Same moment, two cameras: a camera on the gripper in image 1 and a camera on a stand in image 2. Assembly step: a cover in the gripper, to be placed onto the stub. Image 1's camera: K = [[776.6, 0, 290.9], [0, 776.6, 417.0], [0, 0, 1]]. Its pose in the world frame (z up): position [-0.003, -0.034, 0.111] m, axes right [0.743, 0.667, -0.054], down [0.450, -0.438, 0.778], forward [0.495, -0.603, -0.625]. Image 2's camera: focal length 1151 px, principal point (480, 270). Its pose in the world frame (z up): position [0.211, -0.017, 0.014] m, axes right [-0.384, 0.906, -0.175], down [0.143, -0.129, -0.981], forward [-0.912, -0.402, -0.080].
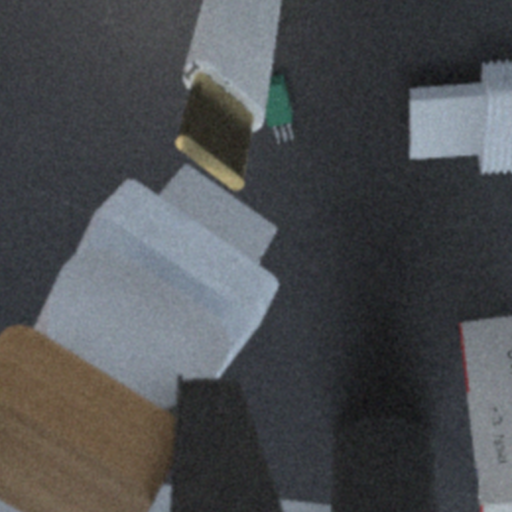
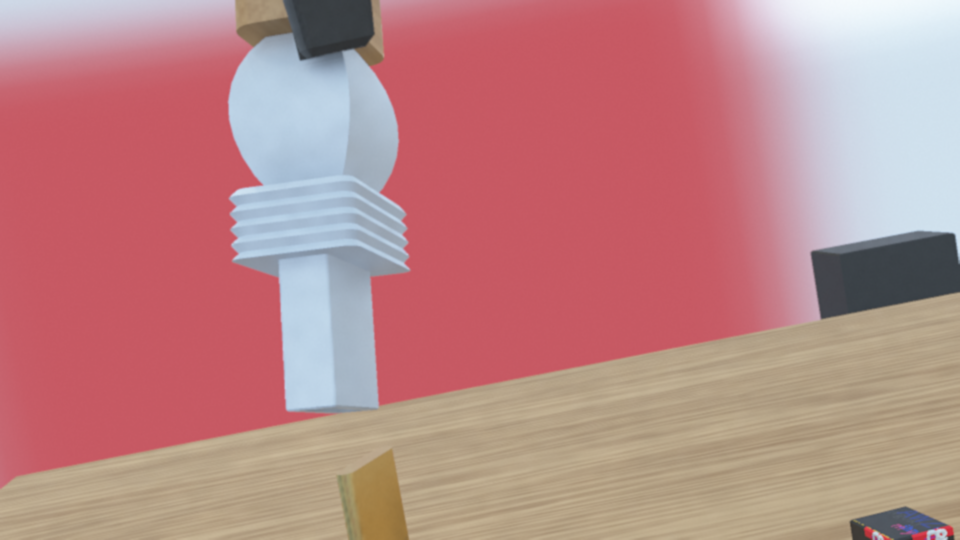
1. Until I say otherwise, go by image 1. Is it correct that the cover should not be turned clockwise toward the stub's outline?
No
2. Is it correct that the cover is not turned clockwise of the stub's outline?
Yes
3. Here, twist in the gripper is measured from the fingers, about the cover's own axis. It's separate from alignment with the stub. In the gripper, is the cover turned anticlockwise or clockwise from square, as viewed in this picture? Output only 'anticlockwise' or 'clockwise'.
clockwise
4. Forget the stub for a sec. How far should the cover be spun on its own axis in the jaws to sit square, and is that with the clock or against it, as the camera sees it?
31 degrees against the clock
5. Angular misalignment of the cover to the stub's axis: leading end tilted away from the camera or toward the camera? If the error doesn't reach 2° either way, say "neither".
away
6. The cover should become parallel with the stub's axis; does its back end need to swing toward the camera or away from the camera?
away
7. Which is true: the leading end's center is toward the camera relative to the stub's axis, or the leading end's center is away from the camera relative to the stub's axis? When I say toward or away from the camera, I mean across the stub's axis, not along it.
away
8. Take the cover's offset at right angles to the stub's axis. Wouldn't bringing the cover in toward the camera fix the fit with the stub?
Yes
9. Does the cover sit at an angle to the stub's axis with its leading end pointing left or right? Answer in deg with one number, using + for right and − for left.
+13
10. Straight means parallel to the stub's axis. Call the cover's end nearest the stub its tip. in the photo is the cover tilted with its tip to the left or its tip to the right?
right
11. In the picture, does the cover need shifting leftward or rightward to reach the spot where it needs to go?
It needs shifting leftward.
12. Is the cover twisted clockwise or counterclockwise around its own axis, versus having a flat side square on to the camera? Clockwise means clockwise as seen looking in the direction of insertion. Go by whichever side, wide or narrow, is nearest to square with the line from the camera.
counterclockwise
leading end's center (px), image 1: (222, 211)
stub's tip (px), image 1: (210, 163)
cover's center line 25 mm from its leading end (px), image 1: (179, 273)
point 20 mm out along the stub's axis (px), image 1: (198, 223)
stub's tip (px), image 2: (364, 460)
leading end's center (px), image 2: (334, 410)
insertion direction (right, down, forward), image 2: [0.18, 0.98, 0.08]
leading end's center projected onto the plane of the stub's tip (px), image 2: (346, 469)
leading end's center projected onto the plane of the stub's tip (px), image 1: (228, 181)
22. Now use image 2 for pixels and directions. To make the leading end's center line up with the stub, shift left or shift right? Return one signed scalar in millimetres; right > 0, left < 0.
+3.4
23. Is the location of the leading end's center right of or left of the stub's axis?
left
